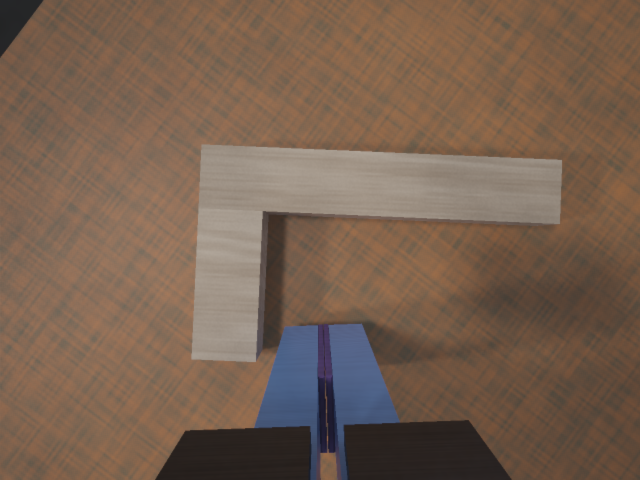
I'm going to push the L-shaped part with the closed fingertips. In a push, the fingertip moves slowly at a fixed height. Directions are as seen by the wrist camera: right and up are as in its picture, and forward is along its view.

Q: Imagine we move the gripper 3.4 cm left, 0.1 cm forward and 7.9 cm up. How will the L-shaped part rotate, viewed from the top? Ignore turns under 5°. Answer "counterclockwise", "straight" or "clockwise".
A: clockwise
